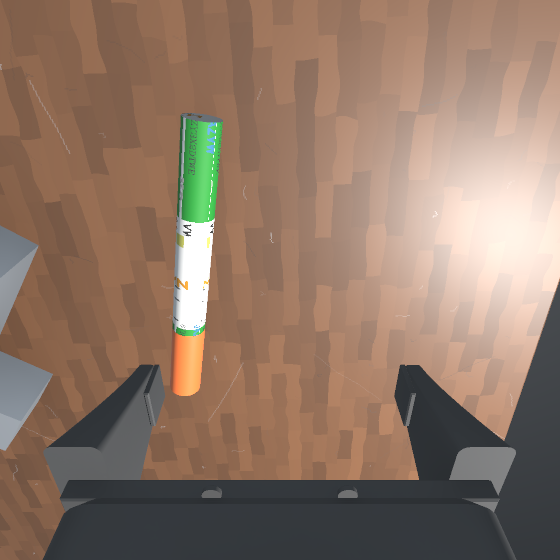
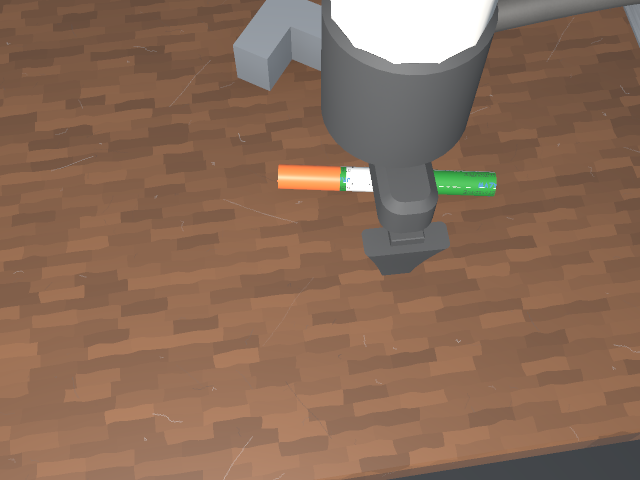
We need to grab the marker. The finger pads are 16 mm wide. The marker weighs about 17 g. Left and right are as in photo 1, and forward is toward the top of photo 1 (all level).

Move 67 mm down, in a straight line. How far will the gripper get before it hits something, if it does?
About 47 mm

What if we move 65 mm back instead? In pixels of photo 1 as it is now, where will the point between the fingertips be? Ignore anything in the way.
(279, 489)

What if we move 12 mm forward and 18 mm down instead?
(279, 324)

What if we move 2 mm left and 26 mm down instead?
(274, 336)

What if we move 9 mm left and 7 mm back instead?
(254, 394)

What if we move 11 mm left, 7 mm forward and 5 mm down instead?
(249, 357)

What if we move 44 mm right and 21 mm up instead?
(415, 424)

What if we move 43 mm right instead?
(397, 380)
